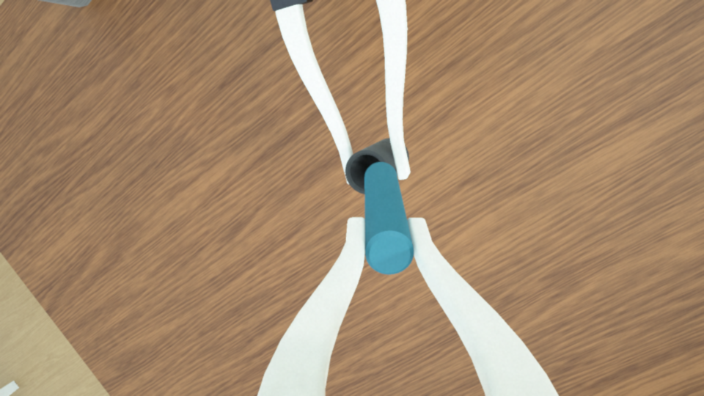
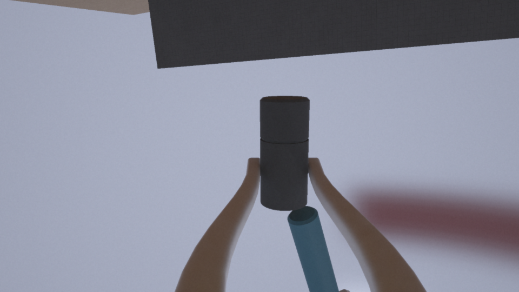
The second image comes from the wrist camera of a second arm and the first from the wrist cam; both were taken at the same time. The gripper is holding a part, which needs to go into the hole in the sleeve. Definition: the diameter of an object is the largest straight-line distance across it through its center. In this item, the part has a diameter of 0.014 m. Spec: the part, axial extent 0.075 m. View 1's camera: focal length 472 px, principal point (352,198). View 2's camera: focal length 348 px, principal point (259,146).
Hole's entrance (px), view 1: (366,172)
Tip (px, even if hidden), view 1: (380,176)
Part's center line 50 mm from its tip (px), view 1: (385,221)
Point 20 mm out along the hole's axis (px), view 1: (352,181)
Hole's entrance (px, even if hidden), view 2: (283,201)
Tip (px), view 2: (301,213)
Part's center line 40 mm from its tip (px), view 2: (321,281)
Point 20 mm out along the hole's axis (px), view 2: (283,243)
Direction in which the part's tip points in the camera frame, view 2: [-0.28, -0.89, -0.35]
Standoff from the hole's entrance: 0.006 m
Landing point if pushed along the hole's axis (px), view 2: (302,200)
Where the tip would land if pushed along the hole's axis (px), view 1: (384,174)
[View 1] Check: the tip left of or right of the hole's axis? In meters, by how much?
Right, 0.008 m
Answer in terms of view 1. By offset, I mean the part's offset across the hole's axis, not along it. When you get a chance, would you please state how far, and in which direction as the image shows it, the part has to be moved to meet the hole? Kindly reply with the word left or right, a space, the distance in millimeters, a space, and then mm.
left 8 mm
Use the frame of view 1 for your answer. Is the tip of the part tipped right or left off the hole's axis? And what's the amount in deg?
Left, 17°
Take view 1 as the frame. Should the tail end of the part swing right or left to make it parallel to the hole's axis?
Left
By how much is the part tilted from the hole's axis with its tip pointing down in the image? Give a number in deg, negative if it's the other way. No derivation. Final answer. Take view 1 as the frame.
-5
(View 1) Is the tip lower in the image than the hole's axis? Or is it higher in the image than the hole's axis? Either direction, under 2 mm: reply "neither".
neither
